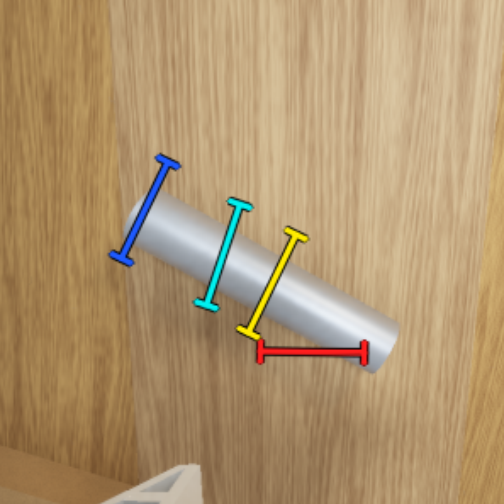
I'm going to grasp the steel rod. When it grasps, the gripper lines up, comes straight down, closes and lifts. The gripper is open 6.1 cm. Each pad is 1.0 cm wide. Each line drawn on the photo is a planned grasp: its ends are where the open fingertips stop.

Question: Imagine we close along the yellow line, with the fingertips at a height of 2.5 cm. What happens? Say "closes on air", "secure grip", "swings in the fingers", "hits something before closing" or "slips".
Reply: slips
